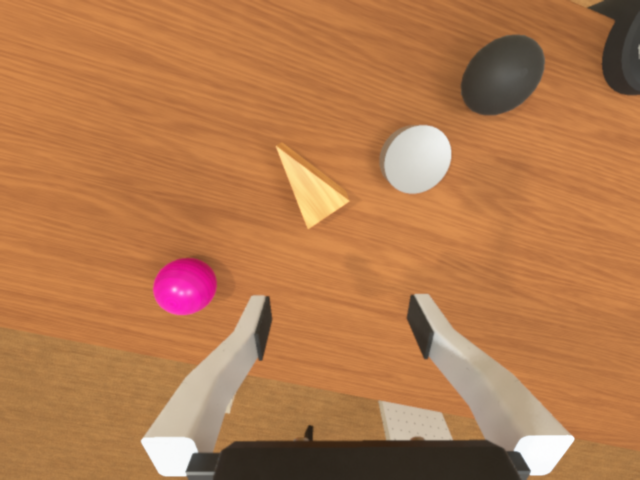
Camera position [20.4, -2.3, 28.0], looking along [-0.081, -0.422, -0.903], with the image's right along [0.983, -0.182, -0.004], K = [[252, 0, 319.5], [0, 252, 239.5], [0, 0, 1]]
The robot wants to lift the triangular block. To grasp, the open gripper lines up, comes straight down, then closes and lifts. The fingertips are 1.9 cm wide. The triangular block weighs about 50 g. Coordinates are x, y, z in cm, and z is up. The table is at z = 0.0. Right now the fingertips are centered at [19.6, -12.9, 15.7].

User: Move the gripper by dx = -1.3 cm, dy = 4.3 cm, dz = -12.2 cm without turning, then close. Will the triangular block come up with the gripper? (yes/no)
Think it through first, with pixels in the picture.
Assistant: Open fingertips: [269, 193] and [355, 192]
Their height above the table: 3.5 cm
Way in: clear.
The fingers overlap it by 0.5 cm from their tips.
Width at the pads: 5.5 cm
Once gripped, the pads press on it about 10° from head-on.
Weight: about 50 g
Center of mass: [312, 189], 0.6 cm horizontally from the middle of where it's gripped
The pads can hold that.
Answer: yes

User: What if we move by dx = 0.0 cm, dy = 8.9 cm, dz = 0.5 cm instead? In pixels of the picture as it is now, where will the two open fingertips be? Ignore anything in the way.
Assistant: [218, 164] and [404, 161]

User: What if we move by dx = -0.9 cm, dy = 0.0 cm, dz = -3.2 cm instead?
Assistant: [267, 280] and [382, 279]

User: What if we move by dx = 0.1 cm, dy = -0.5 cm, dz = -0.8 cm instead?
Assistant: [276, 306] and [406, 304]

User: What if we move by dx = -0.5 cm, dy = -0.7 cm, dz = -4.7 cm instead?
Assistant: [277, 276] and [383, 275]

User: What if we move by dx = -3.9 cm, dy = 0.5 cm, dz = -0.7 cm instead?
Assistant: [213, 302] and [343, 301]

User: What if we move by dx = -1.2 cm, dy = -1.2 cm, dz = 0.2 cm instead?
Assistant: [257, 327] and [390, 326]

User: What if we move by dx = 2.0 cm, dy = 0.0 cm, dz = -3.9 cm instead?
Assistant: [306, 269] and [419, 267]

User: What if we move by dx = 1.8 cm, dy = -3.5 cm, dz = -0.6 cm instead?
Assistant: [311, 337] and [434, 336]
